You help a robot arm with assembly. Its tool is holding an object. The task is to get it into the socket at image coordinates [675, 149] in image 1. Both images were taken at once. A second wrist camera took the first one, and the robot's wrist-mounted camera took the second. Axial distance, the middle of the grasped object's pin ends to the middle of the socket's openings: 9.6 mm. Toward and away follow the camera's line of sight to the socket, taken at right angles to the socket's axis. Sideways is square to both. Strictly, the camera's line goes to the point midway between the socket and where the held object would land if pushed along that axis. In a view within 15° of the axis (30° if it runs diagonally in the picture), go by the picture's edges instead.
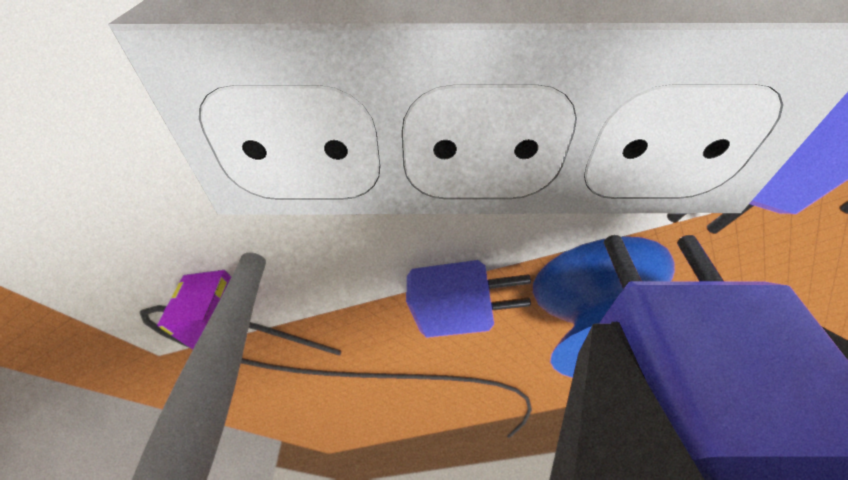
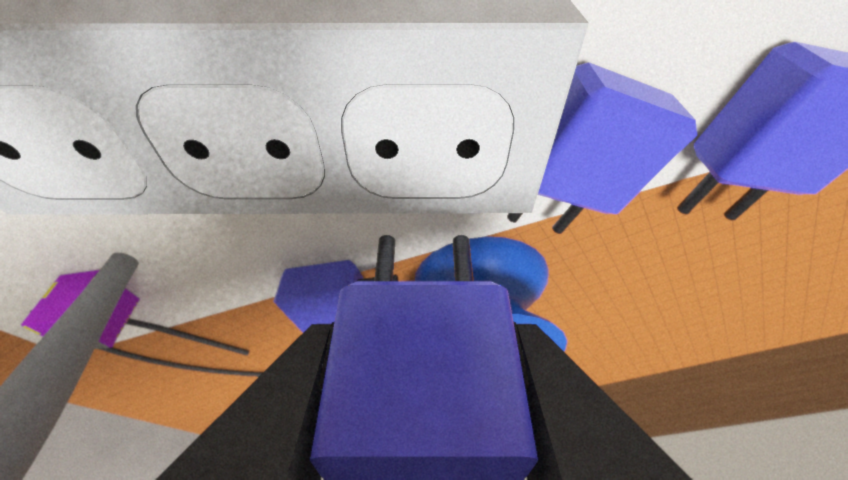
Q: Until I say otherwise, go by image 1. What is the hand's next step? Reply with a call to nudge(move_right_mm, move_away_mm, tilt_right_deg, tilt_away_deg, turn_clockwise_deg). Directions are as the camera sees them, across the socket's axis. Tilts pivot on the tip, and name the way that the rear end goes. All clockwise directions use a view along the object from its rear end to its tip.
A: nudge(15.0, -14.5, 0, 0, 0)
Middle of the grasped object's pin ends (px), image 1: [648, 239]
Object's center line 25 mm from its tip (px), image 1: [694, 326]
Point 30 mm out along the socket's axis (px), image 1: [749, 246]
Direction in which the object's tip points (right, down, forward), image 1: [0.00, -0.75, 0.66]
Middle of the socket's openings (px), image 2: [427, 149]
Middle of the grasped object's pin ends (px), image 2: [424, 239]
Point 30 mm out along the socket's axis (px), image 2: [429, 246]
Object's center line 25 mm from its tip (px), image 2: [424, 326]
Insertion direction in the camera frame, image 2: [0.00, -0.75, 0.66]
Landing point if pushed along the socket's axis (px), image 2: [423, 213]
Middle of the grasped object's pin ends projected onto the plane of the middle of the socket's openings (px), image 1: [634, 213]
